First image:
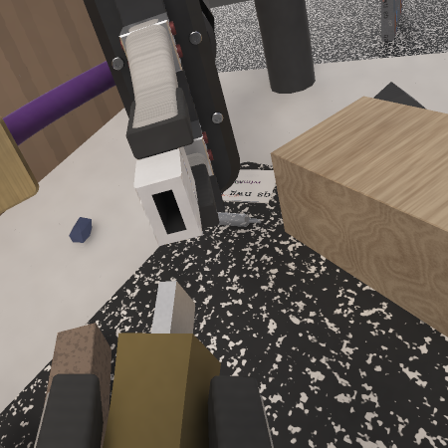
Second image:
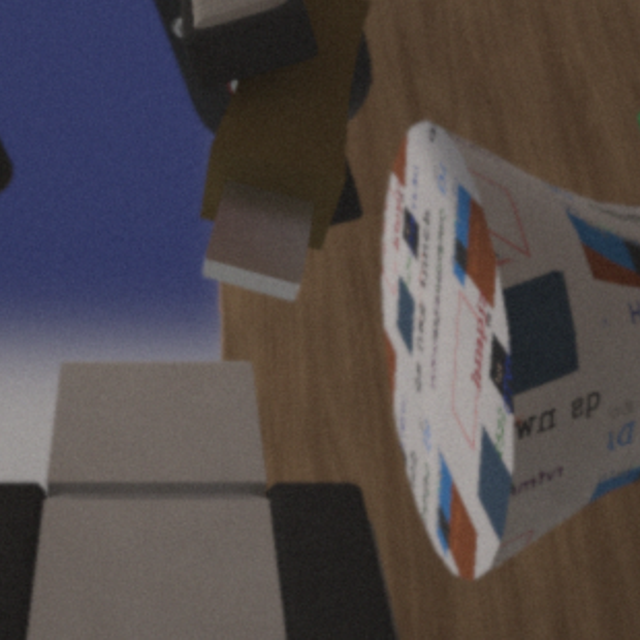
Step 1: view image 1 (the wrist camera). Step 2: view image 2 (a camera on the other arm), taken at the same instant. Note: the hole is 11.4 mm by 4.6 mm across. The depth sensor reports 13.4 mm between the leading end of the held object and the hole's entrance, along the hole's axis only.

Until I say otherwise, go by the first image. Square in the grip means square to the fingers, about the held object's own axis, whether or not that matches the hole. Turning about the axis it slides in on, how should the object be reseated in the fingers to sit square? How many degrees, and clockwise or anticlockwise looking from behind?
25 degrees clockwise
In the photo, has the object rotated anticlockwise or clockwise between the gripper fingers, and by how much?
It has rotated 25° anticlockwise between the fingers.
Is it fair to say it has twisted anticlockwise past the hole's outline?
Yes
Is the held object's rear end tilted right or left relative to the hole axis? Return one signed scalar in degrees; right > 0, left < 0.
-9
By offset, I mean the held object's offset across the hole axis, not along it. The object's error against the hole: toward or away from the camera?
Away
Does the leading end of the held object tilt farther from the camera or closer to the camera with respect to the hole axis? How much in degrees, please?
closer, 19°
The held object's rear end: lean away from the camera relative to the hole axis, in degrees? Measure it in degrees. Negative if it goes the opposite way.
+19
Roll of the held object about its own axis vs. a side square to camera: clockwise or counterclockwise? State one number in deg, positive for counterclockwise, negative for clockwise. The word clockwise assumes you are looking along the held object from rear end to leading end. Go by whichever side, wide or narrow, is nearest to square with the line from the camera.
+25
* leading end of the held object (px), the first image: (177, 292)
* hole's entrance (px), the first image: (169, 212)
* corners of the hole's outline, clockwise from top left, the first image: (151, 195), (172, 189), (186, 229), (167, 234)
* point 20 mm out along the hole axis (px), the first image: (172, 279)
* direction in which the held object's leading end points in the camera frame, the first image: [0.15, -0.74, 0.66]
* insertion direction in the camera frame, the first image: [0.01, -0.47, 0.88]
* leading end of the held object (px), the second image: (250, 280)
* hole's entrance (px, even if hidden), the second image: (156, 397)
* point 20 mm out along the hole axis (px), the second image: (156, 249)
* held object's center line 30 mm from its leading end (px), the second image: (293, 86)
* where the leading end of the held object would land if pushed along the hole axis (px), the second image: (264, 385)
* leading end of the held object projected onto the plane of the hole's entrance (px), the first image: (175, 248)
